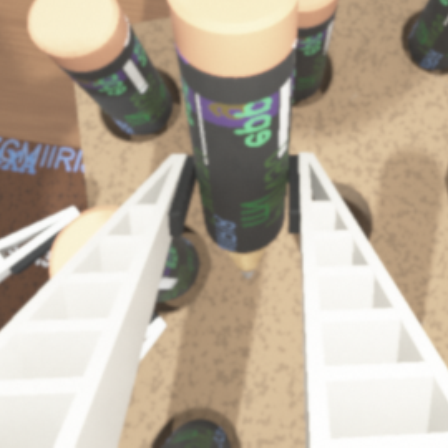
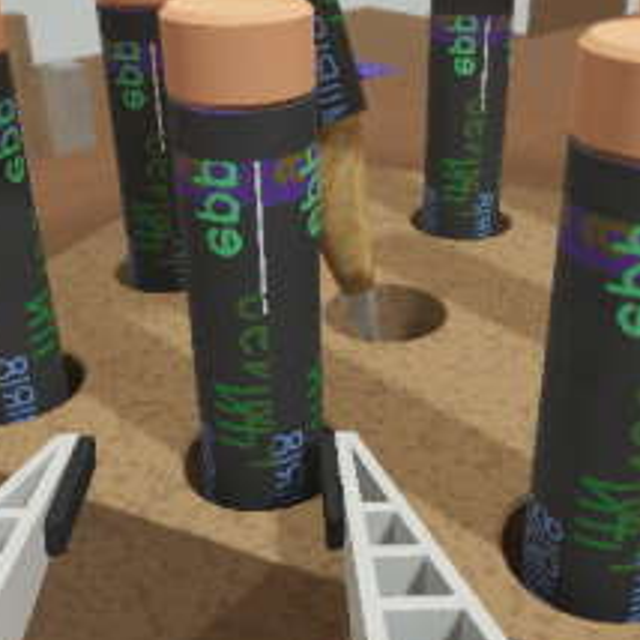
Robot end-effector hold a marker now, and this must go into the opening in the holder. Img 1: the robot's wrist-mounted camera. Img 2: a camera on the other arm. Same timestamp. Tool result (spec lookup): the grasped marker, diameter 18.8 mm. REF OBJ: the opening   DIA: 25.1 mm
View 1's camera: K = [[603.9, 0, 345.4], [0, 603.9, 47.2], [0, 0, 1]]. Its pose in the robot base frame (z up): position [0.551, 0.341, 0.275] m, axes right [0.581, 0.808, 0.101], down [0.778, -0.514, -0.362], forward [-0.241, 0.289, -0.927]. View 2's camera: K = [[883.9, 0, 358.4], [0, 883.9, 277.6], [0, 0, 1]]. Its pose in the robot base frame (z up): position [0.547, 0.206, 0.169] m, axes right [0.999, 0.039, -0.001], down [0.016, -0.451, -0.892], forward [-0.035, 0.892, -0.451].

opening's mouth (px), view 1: [332, 222]
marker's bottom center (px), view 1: [248, 275]
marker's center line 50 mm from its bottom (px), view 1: [243, 189]
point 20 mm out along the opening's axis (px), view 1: [338, 215]
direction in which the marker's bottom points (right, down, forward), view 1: [-0.10, 0.66, 0.75]
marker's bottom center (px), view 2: [373, 341]
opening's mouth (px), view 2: [385, 309]
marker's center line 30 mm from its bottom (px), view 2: [324, 171]
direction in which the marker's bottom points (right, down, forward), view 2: [0.27, 0.94, 0.23]
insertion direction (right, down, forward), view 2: [0.00, 0.89, 0.45]
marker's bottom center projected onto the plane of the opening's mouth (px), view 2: [372, 388]
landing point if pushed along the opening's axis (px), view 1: [249, 275]
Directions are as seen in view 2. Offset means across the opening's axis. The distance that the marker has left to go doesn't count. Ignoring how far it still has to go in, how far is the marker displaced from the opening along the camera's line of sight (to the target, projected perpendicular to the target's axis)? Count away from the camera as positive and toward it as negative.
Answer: -28.9 mm
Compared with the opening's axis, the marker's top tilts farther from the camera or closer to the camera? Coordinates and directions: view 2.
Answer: farther
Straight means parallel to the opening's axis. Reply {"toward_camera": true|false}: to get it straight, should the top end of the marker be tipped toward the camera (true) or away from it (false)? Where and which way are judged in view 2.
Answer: {"toward_camera": true}
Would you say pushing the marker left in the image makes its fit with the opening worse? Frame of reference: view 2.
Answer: Yes
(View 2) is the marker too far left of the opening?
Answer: yes
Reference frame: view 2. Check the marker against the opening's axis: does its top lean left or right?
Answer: left
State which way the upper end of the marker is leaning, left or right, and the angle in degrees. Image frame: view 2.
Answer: Left, 16 degrees
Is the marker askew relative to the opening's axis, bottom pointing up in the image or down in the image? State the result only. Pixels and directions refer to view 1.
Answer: down
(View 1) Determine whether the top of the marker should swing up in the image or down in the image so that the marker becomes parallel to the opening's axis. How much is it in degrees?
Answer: down, 20°
